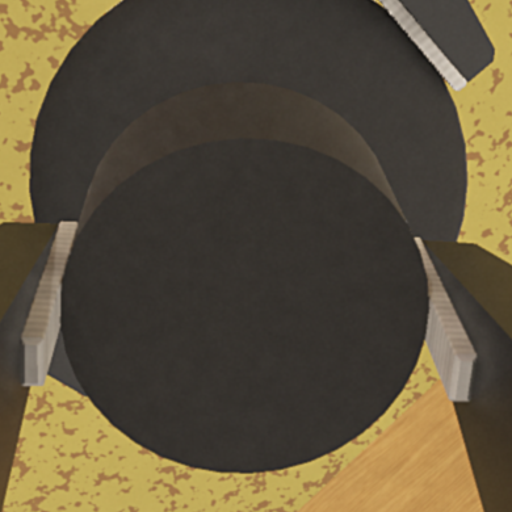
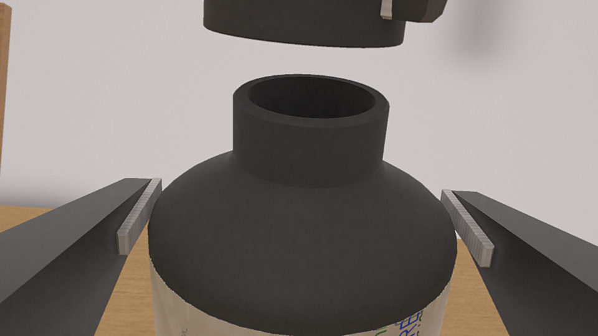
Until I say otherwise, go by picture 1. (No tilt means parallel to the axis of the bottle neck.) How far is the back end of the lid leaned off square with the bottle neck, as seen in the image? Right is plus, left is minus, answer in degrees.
3°
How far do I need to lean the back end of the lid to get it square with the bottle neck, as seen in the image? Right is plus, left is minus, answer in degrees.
-3°
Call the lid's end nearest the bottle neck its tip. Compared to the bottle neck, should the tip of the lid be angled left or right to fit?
Right.
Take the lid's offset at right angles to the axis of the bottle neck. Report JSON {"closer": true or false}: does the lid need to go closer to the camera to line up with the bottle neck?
{"closer": false}
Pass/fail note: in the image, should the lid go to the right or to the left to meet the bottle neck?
To the right
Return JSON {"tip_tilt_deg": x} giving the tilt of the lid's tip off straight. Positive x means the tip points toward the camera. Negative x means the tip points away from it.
{"tip_tilt_deg": 6}
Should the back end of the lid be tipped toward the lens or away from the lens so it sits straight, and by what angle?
Toward the lens, 6°
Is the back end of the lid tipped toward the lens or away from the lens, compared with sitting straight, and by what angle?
Away from the lens, 6°
